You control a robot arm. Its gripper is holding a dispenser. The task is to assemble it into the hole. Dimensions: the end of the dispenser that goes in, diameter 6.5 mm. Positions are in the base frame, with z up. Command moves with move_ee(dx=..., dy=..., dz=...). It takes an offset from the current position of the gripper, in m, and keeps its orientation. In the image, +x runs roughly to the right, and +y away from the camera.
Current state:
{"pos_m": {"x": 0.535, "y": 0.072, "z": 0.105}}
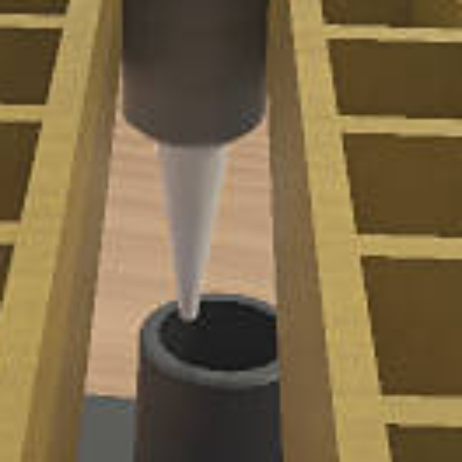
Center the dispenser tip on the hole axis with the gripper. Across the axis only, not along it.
move_ee(dx=0.003, dy=0.003, dz=0.000)
